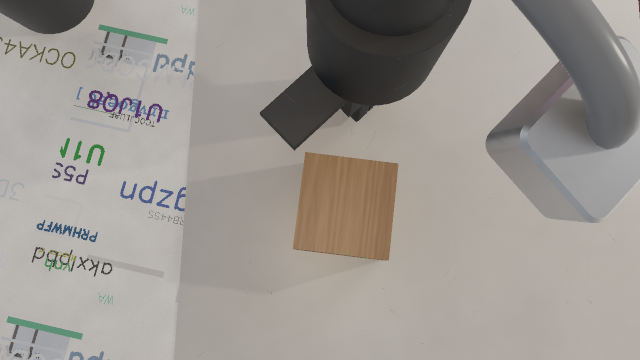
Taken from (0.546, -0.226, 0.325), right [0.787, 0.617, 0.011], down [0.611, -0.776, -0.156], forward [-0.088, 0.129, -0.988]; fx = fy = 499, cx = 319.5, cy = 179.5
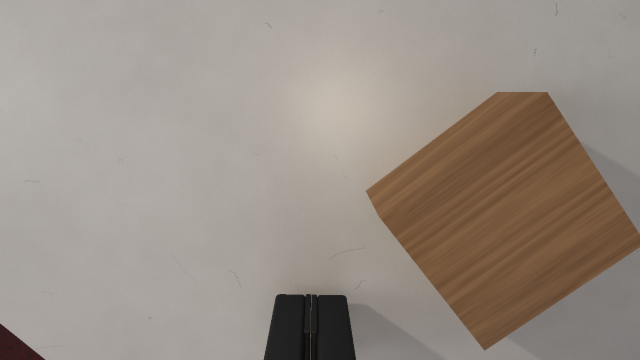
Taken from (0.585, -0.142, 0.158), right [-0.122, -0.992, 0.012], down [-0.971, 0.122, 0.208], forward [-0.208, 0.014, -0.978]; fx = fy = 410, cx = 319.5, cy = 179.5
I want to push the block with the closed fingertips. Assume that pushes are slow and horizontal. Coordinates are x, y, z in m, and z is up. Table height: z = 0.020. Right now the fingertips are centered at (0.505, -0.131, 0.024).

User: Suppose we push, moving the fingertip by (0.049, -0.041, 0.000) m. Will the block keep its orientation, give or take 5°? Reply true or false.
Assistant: false
